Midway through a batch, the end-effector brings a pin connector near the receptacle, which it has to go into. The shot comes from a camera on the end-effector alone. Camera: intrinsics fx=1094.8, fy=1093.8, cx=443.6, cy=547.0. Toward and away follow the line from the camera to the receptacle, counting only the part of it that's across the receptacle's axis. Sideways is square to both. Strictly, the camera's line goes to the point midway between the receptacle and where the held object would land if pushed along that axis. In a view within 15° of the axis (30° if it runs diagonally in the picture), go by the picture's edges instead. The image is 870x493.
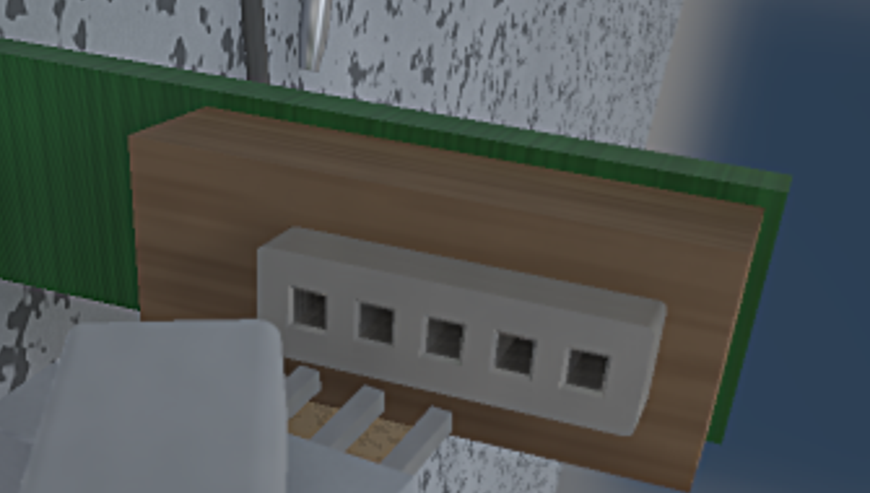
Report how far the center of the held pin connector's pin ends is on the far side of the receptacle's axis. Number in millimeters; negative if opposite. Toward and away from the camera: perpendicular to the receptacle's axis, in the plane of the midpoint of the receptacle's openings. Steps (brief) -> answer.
Leading end at (310, 377), receptacle at (442, 340)
Gap along the axis ≈ 6.4 mm
Pushed straight in, it lands at (334, 355)
Its miss has a component of 88.3 px farther from the camera
Scale that way ≈ 7.77 px/mm
Offset = 88.3 / 7.77 = 11.4 mm
Final answer: 11.4
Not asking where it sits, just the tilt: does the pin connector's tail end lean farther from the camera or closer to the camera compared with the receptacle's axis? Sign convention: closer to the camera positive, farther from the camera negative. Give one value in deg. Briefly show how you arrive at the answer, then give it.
Leading end at (310, 377)
10 mm back along its center line: (259, 424)
If it were straight, that would be at (269, 415)
The difference has a component of 15.2 px farther from the camera
At about 7.75 px/mm, that's 15.2 / 7.75 = 2.0 mm
Its tail end leans asin(2.0 / 10) = 12° that way, so its leading end points closer to the camera
Final answer: -12
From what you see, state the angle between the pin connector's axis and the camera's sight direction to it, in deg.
46 degrees
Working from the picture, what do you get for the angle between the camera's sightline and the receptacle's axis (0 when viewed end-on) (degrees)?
28 degrees
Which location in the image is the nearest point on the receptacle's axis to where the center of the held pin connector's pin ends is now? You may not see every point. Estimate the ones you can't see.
(422, 362)
